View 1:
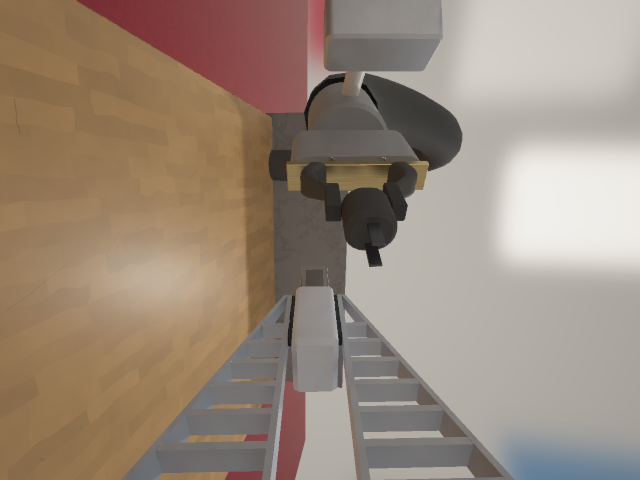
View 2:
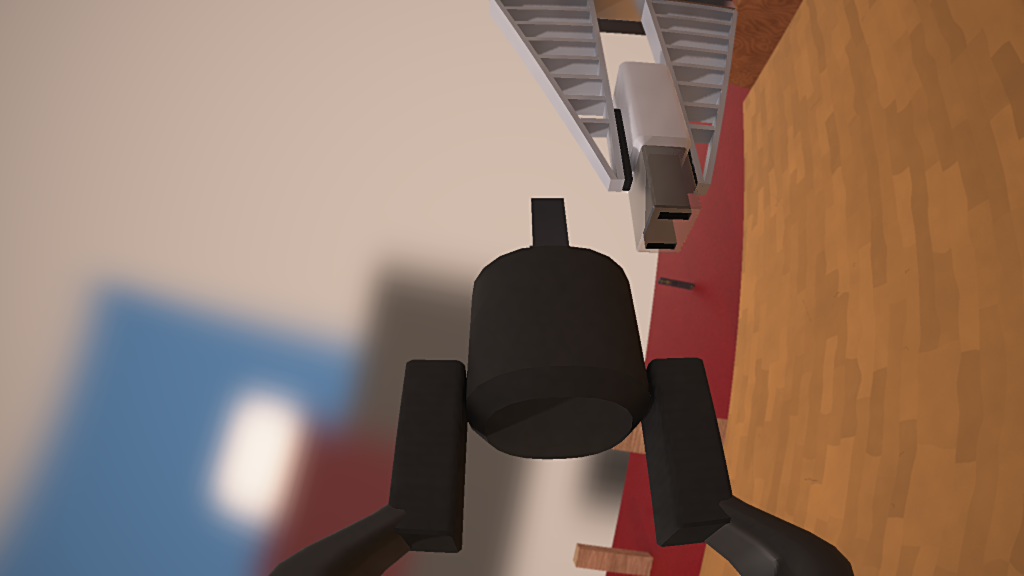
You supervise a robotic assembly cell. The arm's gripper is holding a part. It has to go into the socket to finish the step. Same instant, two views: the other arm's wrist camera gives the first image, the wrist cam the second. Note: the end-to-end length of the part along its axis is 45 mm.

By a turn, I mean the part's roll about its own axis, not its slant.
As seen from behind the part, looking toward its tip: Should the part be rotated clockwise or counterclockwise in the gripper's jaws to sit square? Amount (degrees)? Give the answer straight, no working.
0.0 deg
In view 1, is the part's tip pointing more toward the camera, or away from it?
toward
